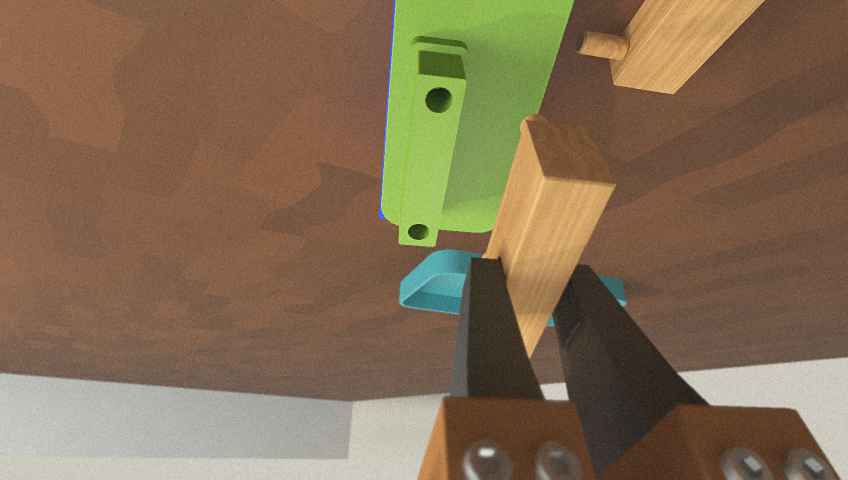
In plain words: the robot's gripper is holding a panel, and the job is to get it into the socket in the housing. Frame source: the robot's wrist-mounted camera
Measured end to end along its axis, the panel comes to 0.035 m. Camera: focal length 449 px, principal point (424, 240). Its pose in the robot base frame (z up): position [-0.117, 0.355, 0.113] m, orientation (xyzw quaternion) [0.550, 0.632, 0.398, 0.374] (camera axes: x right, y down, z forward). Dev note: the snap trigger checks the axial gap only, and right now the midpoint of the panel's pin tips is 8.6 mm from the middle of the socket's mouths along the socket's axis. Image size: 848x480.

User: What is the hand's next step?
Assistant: Move the panel 21.4 mm to the left and 6.2 mm nearer to the camera. Then guide it straight in.

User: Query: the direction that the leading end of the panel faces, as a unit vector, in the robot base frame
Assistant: [0.41, 0.03, -0.91]

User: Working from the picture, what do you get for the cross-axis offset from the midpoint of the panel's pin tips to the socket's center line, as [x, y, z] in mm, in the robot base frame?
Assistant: [0.3, -22.2, 0.1]

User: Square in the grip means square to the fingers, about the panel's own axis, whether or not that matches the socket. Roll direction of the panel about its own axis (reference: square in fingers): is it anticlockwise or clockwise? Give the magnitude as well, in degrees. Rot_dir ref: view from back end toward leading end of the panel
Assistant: 0.0°

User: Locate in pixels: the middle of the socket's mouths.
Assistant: (427, 174)

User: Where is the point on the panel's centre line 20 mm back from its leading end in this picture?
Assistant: (520, 249)

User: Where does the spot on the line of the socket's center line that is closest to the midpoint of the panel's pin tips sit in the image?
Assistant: (428, 192)

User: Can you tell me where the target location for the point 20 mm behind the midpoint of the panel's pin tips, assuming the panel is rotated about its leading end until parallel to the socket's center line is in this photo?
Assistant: (522, 251)

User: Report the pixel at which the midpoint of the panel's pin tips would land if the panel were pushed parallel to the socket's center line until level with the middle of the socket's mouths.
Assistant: (505, 180)
